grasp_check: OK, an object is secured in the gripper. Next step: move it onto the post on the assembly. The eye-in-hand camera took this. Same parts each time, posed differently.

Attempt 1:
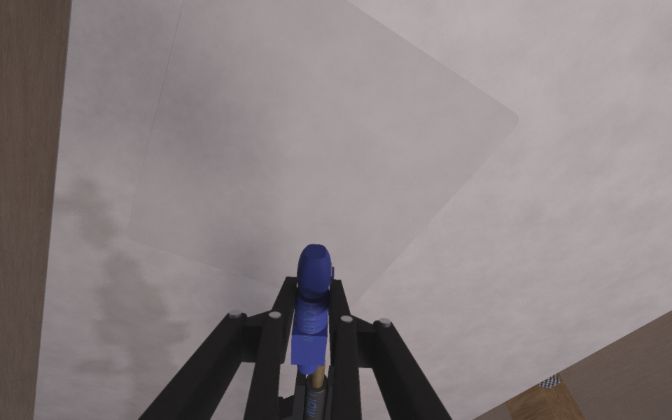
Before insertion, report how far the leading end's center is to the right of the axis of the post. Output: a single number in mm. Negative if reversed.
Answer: -7.1
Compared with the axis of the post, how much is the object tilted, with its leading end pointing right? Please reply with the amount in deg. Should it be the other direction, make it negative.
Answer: 0
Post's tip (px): (318, 361)

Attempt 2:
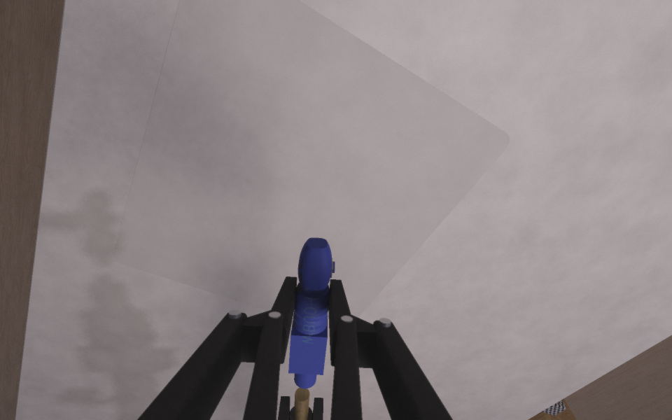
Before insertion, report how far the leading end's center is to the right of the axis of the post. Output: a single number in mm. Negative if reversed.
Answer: 1.1
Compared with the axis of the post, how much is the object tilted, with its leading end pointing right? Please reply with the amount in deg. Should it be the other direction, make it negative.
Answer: -1
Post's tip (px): (302, 394)

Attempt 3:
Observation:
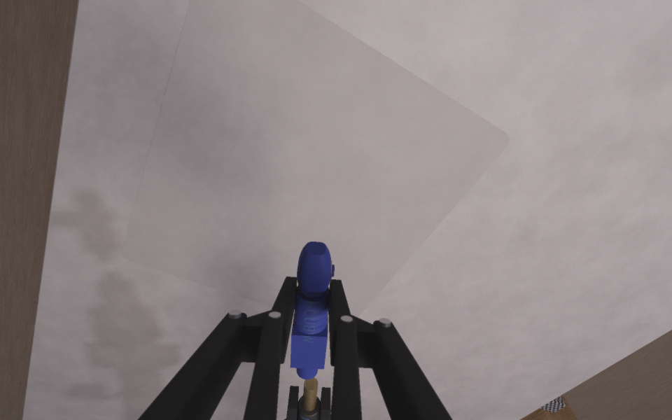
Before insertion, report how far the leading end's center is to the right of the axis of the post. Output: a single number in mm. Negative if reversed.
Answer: -3.1
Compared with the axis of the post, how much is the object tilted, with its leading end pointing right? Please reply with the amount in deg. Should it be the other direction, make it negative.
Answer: 0
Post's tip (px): (311, 383)

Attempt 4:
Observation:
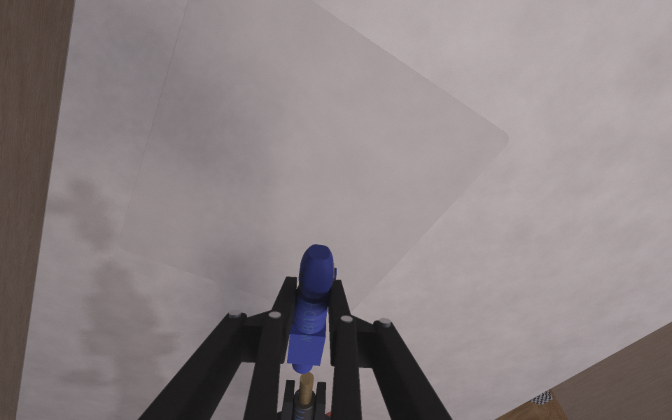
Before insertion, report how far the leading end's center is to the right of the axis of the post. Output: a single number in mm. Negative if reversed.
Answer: -3.9
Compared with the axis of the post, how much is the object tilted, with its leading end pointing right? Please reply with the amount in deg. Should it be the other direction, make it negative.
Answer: -2
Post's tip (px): (307, 378)

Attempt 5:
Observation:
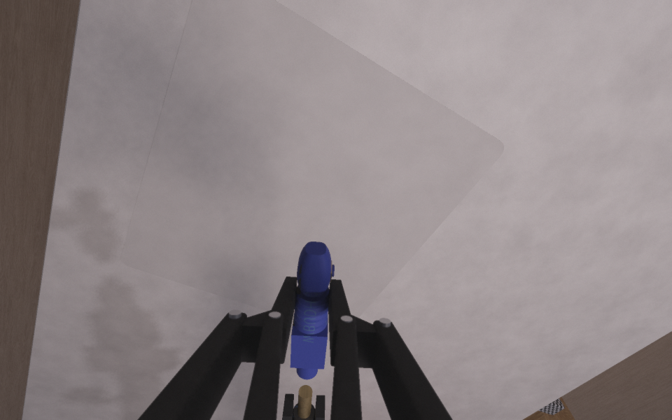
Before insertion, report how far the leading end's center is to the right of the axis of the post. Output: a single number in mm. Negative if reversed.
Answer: 0.0
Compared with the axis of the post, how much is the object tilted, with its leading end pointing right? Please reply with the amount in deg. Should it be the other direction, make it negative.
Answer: 0
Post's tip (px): (305, 391)

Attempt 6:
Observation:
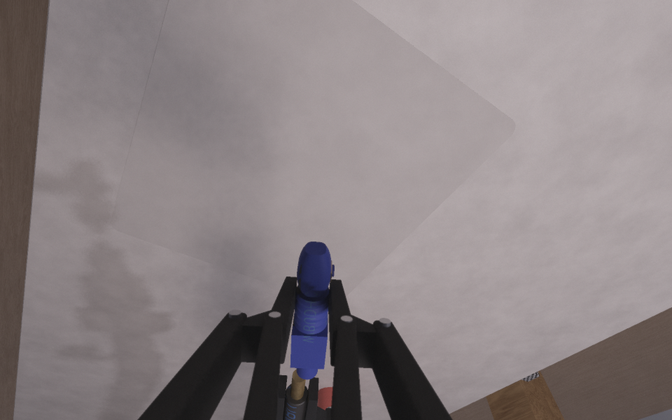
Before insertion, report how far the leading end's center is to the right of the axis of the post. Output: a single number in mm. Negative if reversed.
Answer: 4.2
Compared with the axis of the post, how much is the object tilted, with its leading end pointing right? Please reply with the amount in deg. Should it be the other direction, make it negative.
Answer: 3
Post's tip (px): (299, 375)

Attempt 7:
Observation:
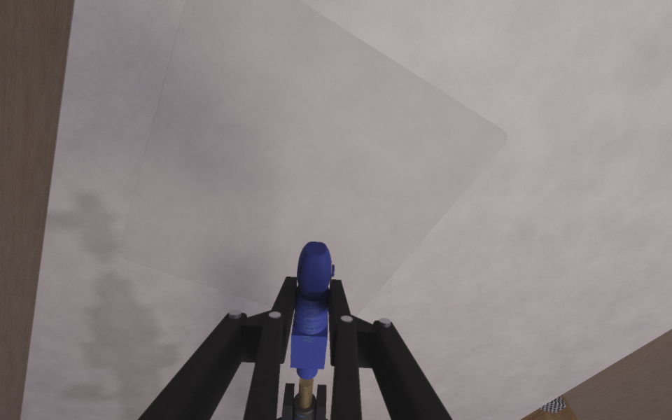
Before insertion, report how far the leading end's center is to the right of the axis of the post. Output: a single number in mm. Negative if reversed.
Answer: 0.0
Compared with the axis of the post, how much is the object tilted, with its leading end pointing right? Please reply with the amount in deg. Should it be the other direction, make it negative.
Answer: 0
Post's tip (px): (306, 380)

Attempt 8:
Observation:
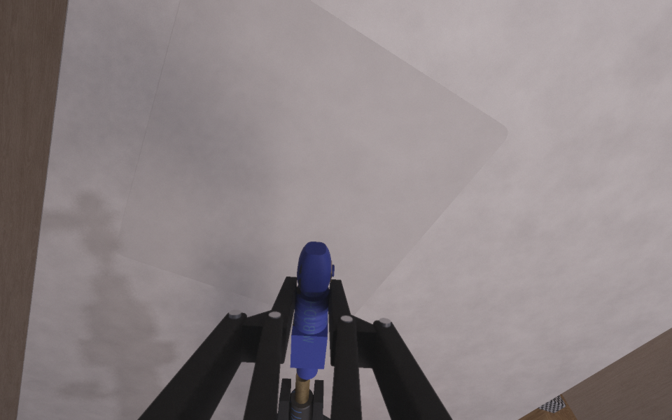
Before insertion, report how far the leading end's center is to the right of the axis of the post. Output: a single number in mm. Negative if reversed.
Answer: 2.2
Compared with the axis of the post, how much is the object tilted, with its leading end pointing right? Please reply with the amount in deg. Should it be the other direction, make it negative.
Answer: 0
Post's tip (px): (303, 375)
